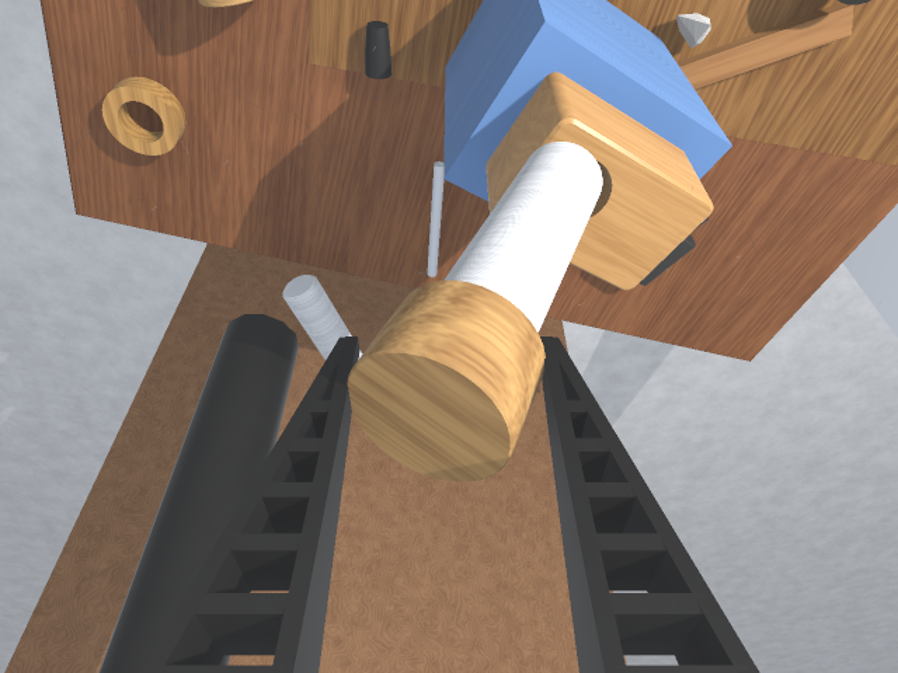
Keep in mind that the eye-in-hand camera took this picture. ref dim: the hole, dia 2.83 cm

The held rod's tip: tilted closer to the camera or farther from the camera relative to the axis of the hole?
farther

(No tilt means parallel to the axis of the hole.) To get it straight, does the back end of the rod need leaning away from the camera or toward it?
Away from the camera

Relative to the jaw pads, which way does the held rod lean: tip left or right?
right

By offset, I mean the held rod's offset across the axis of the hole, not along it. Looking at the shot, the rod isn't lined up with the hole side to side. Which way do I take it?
Right

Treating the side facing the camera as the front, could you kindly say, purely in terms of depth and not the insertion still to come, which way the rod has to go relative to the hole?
Toward the back

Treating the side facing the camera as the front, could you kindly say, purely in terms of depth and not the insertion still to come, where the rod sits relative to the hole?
In front of it

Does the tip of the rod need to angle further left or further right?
Further left

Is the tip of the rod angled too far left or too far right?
Too far right
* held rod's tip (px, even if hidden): (563, 178)
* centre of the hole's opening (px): (572, 191)
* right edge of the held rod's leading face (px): (596, 171)
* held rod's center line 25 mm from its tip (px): (545, 210)
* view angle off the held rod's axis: 28°
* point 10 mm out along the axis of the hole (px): (576, 206)
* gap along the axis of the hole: 4.6 mm
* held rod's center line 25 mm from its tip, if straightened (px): (573, 218)
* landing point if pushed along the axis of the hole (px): (561, 171)
